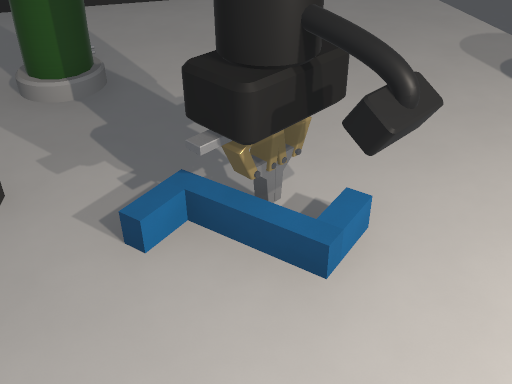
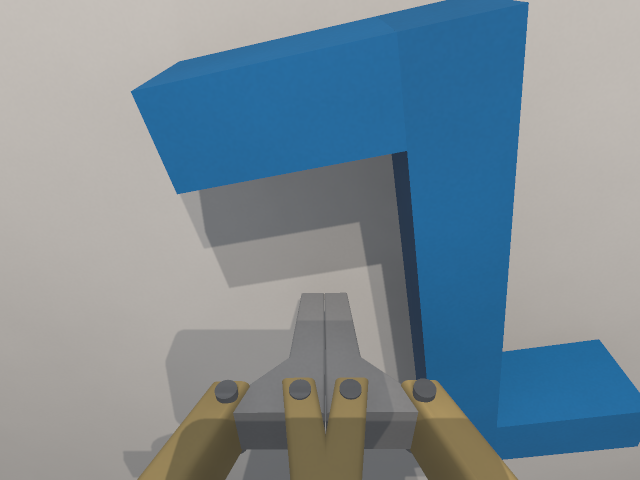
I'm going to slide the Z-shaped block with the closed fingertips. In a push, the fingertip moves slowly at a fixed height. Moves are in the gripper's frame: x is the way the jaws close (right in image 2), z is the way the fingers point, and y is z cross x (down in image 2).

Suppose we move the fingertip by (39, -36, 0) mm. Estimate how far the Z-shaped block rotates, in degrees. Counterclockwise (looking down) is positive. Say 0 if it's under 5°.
-19
